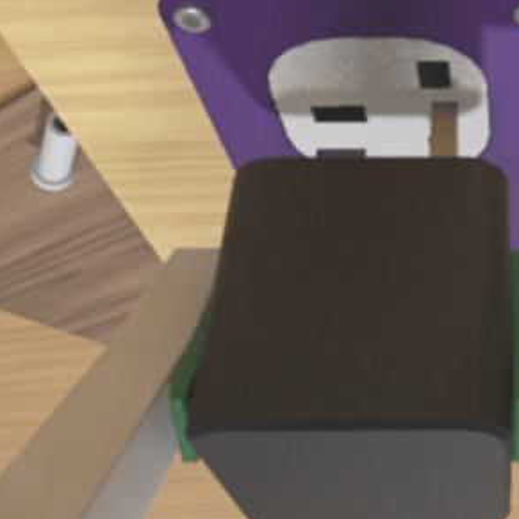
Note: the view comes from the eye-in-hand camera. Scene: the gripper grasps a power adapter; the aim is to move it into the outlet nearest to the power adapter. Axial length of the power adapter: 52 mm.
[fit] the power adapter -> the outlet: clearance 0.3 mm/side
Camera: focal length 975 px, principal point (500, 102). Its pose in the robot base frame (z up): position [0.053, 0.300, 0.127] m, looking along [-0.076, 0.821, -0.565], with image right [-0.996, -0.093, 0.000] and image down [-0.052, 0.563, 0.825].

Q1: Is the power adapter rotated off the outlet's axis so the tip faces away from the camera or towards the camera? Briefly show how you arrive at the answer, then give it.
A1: If it were straight, the power adapter would be seen about 59° from end-on
It's seen about 56° from end-on
Its tail end leans 59 - 56 = 3° towards the camera, so its tip points away from the camera
Answer: Away
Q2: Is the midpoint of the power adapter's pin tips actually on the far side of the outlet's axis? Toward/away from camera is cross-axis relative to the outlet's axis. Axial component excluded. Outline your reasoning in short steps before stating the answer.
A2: Tip at (389, 153), outlet at (383, 113)
Gap along the axis ≈ 10.1 mm
Pushed straight in, it lands at (393, 101)
Its miss has a component of 13.2 px towards the camera
Scale that way ≈ 3.31 px/mm
Offset = 13.2 / 3.31 = 4.0 mm
Answer: No
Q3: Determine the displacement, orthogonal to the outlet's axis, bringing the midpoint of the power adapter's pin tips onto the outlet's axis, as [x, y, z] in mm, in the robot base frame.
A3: [1.8, 3.9, 0.0]
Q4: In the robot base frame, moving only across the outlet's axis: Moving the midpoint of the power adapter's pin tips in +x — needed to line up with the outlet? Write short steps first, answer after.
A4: Move right ≈ -1.6 mm, along [-1.00, 0.05, 0.00]
Move away from the camera ≈ 4.0 mm, along [0.05, 1.00, 0.00]
x: -1.6 × -1.0 + 4.0 × 0.05 = 1.8 mm
Answer: Yes
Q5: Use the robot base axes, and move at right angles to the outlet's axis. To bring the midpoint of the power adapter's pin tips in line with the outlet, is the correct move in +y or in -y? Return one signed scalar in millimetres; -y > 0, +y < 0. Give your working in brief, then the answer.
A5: Move right ≈ -1.6 mm, along [-1.00, 0.05, 0.00]
Move away from the camera ≈ 4.0 mm, along [0.05, 1.00, 0.00]
y: -1.6 × 0.05 + 4.0 × 1.0 = 3.9 mm
Answer: -3.9
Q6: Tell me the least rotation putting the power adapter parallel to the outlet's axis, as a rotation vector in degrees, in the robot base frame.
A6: [-3, 0, 0]
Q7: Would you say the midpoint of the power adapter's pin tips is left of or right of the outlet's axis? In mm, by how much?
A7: 1.6 mm right
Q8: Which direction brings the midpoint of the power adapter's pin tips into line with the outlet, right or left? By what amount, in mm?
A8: 1.6 mm left
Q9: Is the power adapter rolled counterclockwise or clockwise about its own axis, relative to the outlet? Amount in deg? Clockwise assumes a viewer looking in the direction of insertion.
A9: 1 degree clockwise
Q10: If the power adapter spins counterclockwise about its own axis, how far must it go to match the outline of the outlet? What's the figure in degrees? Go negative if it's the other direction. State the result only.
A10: 1
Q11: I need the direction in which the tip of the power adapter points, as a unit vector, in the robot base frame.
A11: [0.00, 0.05, -1.00]
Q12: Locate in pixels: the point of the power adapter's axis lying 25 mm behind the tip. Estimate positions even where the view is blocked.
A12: (378, 295)
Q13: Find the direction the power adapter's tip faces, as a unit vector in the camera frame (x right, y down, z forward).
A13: [-0.01, -0.79, 0.61]
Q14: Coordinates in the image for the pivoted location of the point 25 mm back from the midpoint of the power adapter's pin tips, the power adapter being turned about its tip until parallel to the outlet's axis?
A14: (378, 299)
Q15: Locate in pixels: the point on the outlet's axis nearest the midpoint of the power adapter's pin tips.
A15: (379, 165)
